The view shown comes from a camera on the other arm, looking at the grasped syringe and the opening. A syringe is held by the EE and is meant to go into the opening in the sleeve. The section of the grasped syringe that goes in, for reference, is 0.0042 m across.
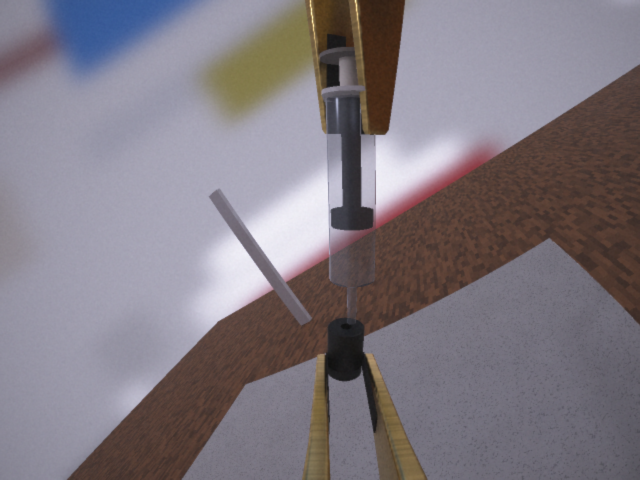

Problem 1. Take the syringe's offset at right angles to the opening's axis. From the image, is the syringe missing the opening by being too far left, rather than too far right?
No

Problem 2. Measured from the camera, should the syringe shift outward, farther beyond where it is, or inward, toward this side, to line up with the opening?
Inward

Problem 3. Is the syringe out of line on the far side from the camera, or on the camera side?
On the far side from the camera, 1.7 mm.

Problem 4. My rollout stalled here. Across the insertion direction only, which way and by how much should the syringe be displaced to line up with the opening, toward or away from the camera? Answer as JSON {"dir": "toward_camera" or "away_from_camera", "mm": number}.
{"dir": "toward_camera", "mm": 1.7}

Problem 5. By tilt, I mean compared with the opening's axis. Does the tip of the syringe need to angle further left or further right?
Further left

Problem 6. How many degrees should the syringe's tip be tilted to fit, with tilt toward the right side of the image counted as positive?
-2°

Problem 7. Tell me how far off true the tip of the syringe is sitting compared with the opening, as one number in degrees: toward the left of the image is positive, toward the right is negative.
-2°

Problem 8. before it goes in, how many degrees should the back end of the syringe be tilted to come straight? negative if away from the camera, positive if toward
+2°

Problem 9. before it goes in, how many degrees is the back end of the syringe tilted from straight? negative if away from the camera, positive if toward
-2°

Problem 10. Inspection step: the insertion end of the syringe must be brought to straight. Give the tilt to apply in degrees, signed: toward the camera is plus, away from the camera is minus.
-2°
